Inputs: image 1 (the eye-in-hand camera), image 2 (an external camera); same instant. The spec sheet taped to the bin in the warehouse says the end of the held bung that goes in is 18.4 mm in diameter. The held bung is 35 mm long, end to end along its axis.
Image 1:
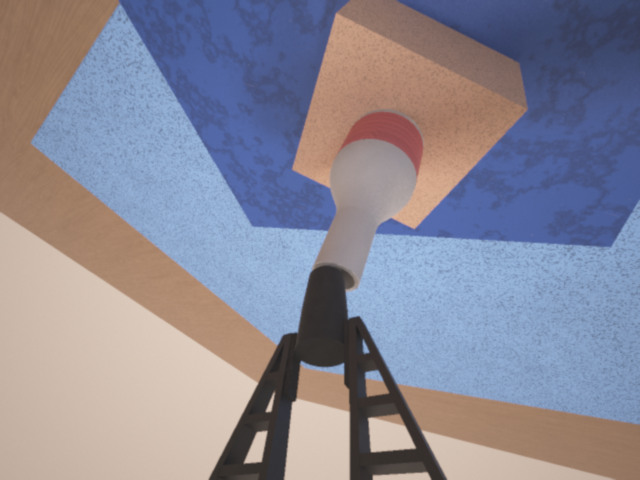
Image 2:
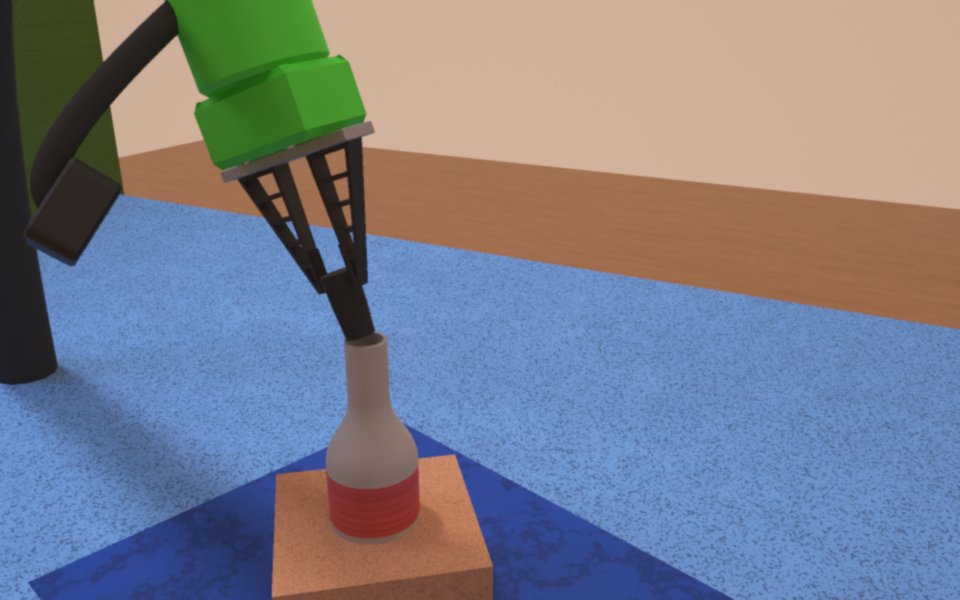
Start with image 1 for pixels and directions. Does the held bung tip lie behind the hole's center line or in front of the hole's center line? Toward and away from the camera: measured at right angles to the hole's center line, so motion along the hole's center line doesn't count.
in front
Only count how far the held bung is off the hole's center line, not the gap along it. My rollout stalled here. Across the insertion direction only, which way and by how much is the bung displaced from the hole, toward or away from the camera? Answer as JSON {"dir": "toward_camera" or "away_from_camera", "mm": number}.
{"dir": "toward_camera", "mm": 3.1}
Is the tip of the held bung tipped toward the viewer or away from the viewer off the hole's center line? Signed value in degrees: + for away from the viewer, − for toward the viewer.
14
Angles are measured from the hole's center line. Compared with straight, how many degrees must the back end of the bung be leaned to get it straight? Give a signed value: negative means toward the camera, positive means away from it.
+14°
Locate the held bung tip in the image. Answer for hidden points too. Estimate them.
(326, 278)
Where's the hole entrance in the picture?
(334, 277)
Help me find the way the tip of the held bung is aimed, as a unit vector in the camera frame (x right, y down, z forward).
[0.06, -0.63, 0.77]
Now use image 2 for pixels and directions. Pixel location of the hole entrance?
(365, 339)
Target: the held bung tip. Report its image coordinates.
(360, 335)
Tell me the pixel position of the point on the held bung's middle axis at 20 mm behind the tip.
(348, 299)
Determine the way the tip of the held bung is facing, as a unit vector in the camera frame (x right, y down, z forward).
[0.30, 0.93, 0.20]
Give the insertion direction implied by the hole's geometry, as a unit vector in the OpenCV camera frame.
[0.00, 0.93, 0.36]
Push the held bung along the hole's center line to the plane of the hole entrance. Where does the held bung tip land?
(361, 342)
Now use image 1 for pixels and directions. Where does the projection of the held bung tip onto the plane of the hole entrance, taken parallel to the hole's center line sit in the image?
(329, 271)
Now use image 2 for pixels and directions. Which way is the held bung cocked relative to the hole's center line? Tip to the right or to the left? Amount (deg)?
16 degrees right
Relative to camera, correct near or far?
Far
